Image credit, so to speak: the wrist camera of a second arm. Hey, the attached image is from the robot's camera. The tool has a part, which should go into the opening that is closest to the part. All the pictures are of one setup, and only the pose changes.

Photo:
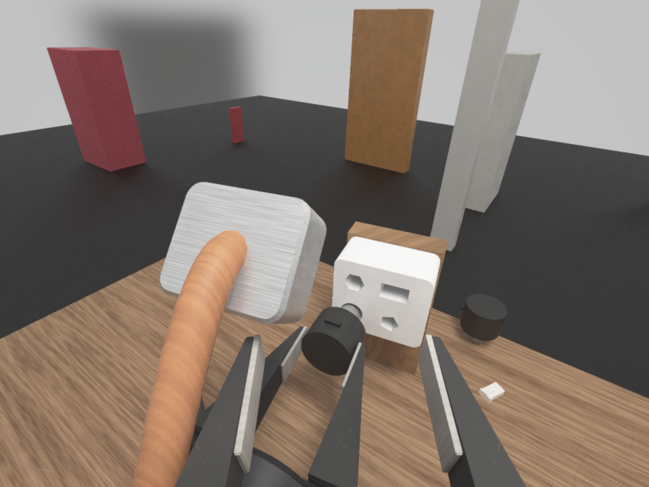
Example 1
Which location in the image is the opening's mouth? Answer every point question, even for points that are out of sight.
[351, 312]
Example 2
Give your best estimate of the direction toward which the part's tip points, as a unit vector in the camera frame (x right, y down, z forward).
[0.43, -0.46, 0.78]

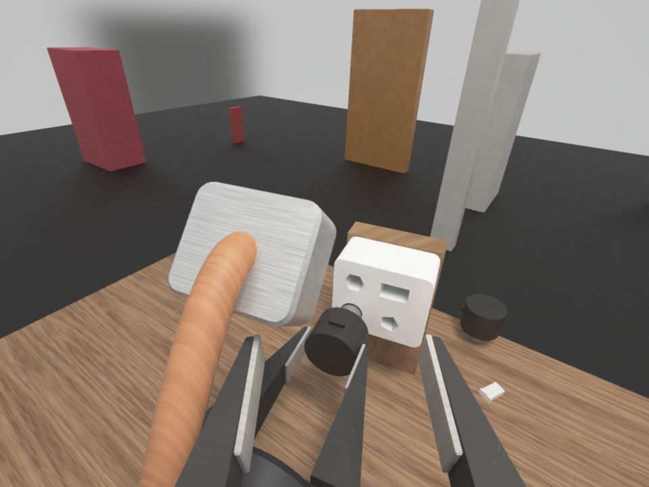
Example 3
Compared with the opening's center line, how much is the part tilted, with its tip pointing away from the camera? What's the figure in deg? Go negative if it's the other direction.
0
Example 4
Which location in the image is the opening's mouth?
[351, 312]
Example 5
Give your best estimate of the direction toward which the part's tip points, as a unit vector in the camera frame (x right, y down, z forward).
[0.38, -0.47, 0.80]

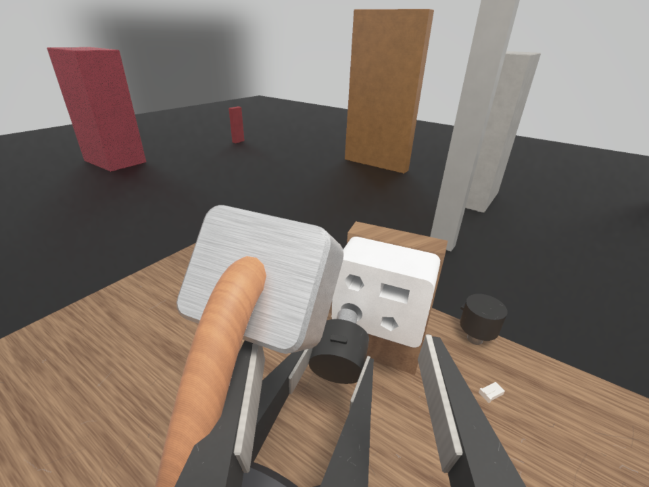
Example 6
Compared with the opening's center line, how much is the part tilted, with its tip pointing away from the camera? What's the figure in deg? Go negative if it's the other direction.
-9
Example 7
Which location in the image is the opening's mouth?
[351, 312]
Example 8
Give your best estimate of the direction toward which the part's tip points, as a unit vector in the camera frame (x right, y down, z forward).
[0.23, -0.66, 0.71]

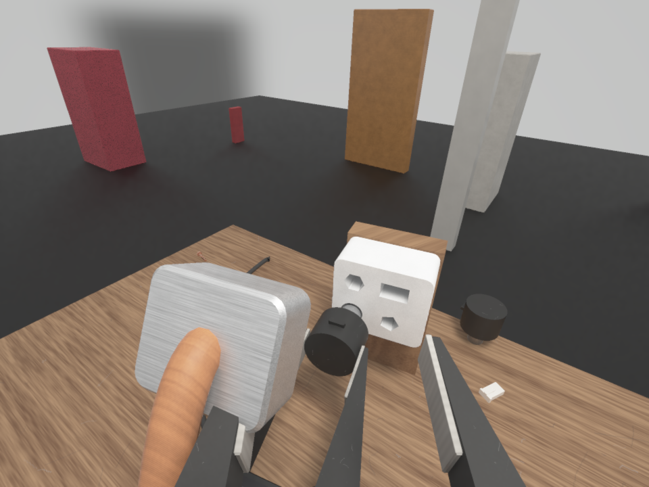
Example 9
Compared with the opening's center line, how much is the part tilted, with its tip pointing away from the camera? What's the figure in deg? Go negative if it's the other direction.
0
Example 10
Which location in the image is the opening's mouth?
[351, 312]
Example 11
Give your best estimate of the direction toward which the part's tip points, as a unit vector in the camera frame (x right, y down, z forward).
[0.38, -0.46, 0.80]
